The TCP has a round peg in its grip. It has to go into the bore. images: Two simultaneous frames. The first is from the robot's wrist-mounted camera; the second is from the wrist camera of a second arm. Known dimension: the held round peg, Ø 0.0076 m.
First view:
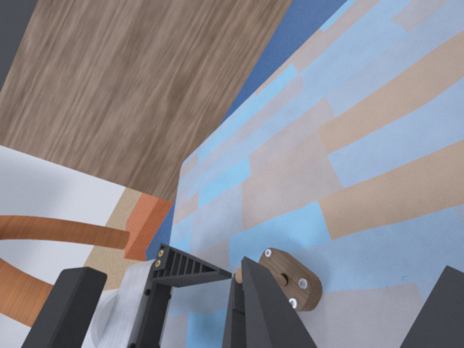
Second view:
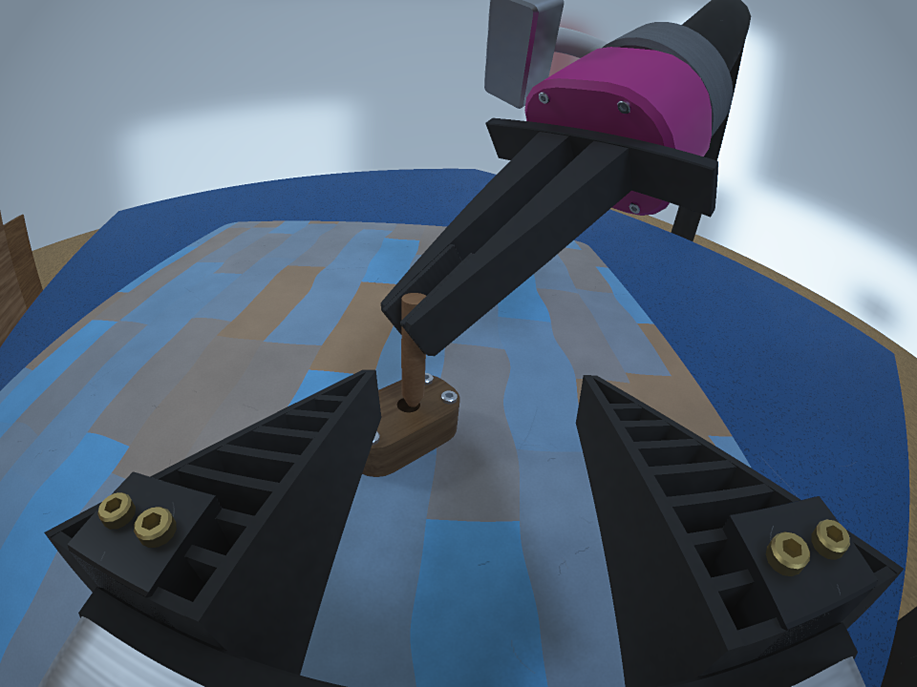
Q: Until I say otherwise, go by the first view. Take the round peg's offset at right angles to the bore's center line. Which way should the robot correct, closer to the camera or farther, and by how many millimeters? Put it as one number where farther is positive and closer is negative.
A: +0.9 mm
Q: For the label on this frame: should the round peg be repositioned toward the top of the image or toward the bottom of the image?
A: Top
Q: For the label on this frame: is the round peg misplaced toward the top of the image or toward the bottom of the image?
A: Bottom
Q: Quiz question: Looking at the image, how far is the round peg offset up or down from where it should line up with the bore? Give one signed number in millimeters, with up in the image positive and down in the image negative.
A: -1.2 mm
